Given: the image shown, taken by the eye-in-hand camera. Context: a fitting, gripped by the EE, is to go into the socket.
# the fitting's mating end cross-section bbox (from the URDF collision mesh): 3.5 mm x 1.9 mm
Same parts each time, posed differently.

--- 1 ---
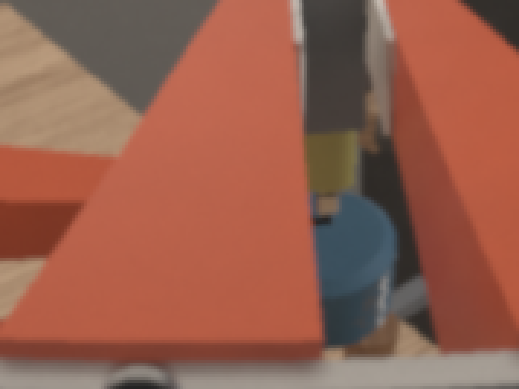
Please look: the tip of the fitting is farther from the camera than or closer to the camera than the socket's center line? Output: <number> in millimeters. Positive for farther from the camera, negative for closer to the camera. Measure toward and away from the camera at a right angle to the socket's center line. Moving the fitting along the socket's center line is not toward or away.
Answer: -0.3
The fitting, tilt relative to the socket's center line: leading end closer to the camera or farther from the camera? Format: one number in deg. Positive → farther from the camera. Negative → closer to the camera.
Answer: 0.0
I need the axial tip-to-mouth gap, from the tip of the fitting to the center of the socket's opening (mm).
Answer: 2.9

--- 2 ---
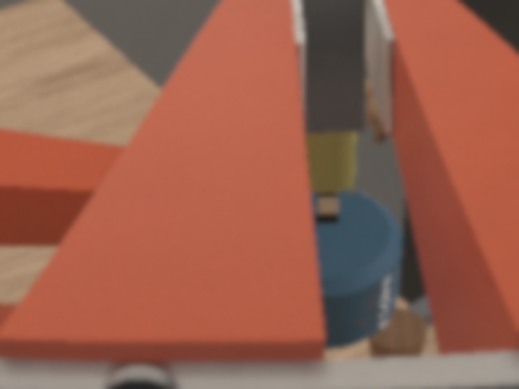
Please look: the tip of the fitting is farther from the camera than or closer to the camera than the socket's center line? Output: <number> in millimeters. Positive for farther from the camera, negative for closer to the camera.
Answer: 0.0
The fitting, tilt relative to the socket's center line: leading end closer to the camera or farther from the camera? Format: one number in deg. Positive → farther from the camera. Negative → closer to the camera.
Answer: 0.0
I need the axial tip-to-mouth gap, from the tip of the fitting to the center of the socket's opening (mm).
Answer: 2.1

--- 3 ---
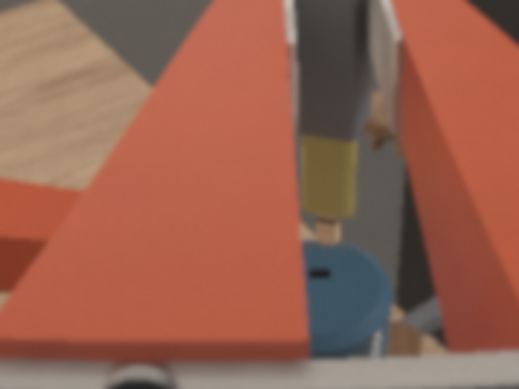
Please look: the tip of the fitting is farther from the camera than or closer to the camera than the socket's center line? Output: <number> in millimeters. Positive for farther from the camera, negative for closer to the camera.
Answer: -5.6
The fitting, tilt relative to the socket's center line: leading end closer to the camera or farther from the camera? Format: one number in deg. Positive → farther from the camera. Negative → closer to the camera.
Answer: -13.4
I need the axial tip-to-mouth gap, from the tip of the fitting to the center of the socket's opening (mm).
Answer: 14.6

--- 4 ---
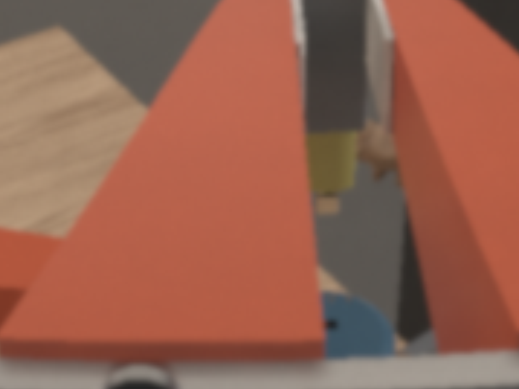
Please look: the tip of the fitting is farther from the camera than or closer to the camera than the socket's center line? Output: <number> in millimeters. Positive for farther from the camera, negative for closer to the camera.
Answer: 0.7
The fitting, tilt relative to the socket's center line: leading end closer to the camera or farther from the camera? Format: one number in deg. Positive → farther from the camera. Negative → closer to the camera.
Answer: 0.0
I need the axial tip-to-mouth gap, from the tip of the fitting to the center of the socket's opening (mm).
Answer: 29.4

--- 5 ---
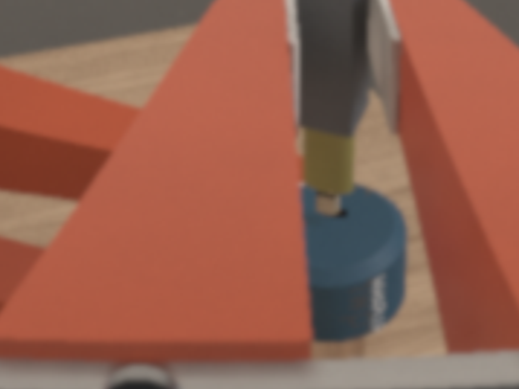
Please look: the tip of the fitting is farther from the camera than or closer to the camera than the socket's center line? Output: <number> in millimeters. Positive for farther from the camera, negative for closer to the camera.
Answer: -1.6
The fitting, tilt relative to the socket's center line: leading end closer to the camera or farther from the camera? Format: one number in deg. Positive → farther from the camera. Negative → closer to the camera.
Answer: 2.3
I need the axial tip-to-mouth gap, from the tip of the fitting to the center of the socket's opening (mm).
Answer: 2.2

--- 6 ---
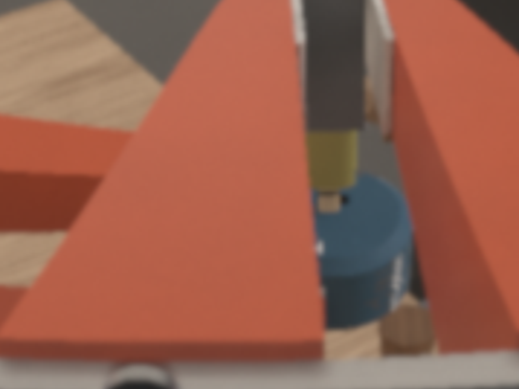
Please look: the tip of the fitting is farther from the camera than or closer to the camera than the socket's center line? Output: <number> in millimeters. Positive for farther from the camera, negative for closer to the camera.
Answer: -2.0
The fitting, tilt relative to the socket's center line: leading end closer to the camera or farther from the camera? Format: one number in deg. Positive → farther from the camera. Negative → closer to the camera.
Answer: 1.3
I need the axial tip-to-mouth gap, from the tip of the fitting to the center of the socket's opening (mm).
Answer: 0.2

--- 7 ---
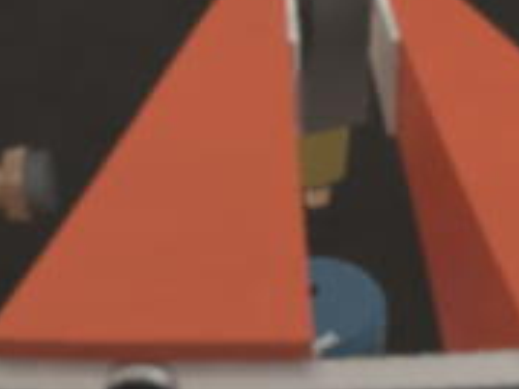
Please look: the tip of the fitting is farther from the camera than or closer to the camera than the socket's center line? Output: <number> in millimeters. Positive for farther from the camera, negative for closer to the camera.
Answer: -2.0
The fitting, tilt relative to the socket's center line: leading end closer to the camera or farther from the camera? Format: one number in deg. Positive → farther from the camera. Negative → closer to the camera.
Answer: 3.2
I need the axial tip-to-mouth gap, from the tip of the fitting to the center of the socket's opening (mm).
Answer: 25.6

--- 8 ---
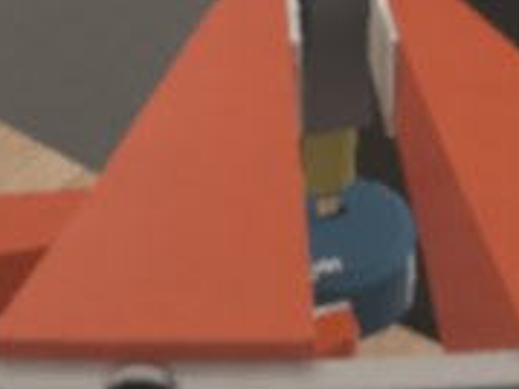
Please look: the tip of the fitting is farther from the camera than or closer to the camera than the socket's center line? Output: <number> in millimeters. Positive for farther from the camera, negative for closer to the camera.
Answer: 0.2
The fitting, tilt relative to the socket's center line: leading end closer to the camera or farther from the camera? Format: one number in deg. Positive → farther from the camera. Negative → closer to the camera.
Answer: -1.2
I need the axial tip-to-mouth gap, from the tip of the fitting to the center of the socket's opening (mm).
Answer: 0.2
